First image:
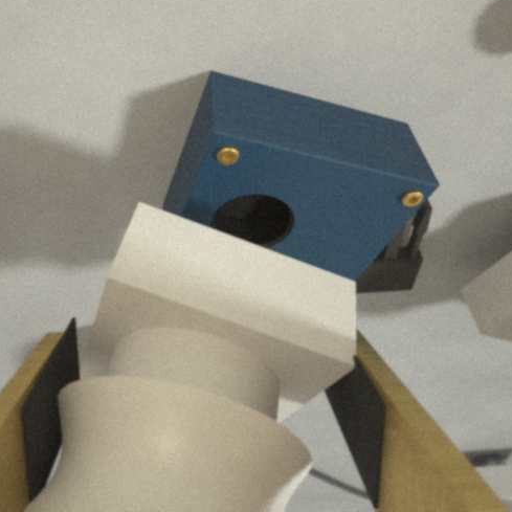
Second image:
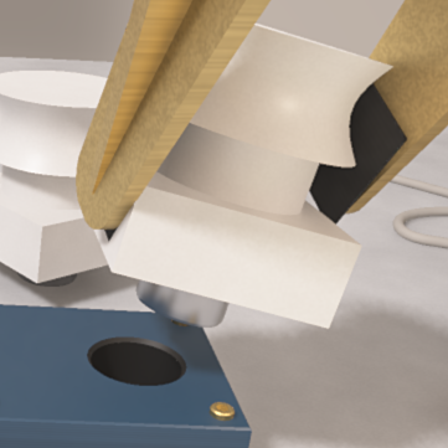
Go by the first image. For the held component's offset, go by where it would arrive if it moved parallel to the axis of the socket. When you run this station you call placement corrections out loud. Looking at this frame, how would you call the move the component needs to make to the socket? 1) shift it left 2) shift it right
2
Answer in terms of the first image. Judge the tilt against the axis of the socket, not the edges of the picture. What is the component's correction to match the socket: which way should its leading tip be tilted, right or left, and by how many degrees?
Left, 12.8 degrees
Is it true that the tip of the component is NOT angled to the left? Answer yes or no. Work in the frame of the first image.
yes
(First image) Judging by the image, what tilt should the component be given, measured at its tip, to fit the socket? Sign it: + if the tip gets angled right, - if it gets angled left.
-12.8°
